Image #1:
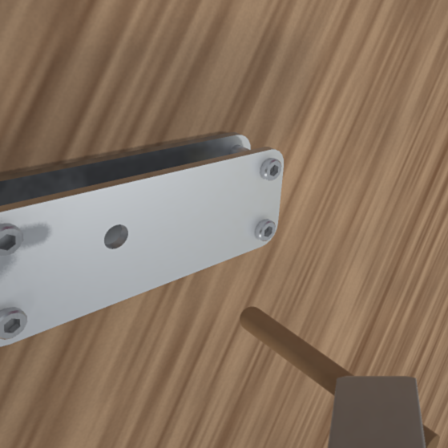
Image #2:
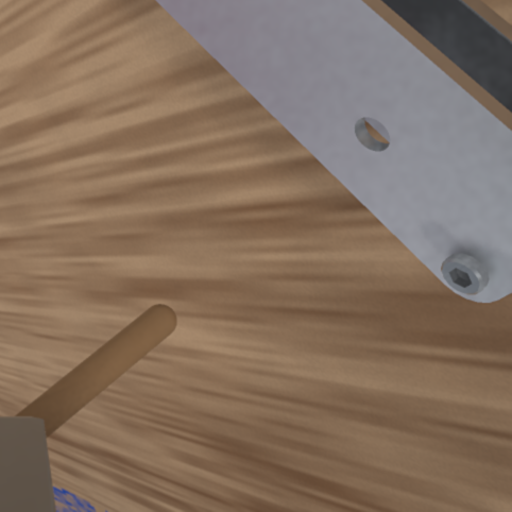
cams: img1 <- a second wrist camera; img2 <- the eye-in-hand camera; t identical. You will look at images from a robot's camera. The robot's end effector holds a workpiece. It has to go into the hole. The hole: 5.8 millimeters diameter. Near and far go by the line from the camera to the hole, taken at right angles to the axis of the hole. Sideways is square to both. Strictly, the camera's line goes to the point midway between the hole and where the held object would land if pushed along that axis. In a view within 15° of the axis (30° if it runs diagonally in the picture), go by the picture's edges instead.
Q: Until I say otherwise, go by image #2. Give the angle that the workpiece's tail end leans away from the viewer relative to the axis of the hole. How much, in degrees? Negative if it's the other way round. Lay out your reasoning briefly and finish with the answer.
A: If it were straight, the workpiece would be seen about 62° from end-on
It's seen about 60° from end-on
Its tail end leans 62 - 60 = 2° toward the viewer, so its tip points away from the viewer
=> -2
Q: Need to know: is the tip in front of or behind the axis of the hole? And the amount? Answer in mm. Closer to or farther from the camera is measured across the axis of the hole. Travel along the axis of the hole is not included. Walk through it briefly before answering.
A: Image #2: tip at (171, 311), hole at (372, 134)
Image #1: tip at (244, 313), hole at (116, 236)
Let g be the gap along the axis, d the offset away from image #2's camera, and s the offset downward in image #2
s ≈ 2.1 mm
In image #2 it looks 33.6 mm out along the axis: 0.71 g + 0.71 d - 0.01 s = 33.6
In image #1 it looks 25.7 mm out along the axis: 0.65 g - 0.49 d - 0.57 s = 25.7
Solving: g = 43.9 mm, d = 3.4 mm
=> behind, 3.4 mm
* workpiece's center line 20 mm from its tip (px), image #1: (324, 371)
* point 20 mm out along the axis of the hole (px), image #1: (171, 273)
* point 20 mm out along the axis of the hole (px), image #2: (288, 199)
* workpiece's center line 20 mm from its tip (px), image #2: (60, 402)
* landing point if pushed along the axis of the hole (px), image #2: (368, 155)
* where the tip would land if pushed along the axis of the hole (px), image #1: (108, 223)
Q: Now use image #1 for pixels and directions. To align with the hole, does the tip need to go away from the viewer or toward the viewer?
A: away
